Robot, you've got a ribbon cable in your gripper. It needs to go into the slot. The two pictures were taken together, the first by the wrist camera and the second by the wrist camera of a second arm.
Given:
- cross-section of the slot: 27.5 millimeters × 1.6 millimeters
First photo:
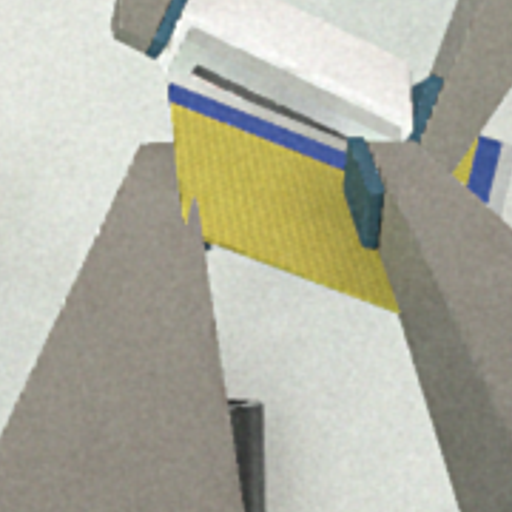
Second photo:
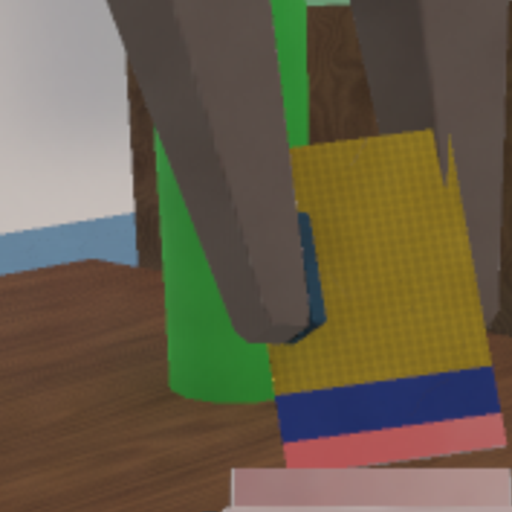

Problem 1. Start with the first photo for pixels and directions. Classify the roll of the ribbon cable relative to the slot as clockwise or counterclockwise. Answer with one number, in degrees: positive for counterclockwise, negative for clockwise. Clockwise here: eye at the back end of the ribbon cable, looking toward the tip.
0

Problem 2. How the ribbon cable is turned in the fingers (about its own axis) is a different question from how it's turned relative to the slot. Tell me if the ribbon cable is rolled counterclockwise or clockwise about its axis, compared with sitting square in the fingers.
Clockwise

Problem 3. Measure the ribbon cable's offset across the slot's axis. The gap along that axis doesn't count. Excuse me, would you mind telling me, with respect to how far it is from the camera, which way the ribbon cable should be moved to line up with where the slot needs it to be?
Farther from the camera

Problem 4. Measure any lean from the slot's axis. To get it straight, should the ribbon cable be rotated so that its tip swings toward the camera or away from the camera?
Toward the camera

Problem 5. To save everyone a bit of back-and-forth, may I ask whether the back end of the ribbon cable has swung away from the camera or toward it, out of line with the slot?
Toward

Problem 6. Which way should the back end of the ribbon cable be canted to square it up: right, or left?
It should be canted left.

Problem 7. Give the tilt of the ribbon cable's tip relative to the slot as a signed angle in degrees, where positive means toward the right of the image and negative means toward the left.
-10°
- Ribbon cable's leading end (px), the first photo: (257, 109)
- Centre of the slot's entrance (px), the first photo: (283, 113)
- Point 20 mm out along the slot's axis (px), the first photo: (272, 189)
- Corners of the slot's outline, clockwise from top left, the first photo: (195, 65), (375, 151), (369, 160), (190, 74)
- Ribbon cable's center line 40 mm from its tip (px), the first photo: (296, 267)
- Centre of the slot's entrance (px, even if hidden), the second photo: (367, 478)
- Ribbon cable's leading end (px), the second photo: (397, 461)
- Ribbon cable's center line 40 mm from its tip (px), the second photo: (344, 151)
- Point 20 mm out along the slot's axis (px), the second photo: (362, 325)
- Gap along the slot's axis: 2.1 mm
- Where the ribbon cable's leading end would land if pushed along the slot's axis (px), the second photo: (398, 478)
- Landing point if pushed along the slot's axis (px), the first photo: (259, 101)
